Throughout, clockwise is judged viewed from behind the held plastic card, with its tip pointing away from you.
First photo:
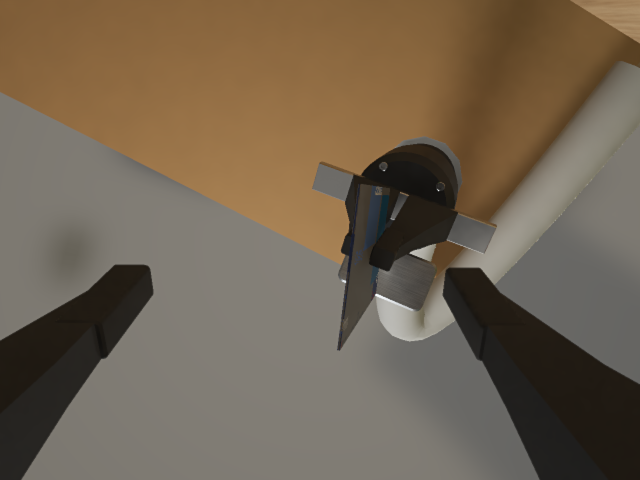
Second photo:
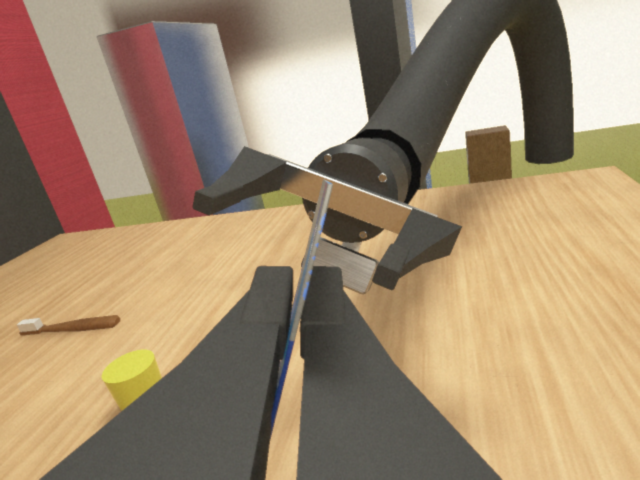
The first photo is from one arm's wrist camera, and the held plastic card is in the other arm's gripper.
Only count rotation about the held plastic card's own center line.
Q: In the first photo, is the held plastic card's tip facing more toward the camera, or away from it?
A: toward
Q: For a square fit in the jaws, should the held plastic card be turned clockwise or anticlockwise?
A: anticlockwise
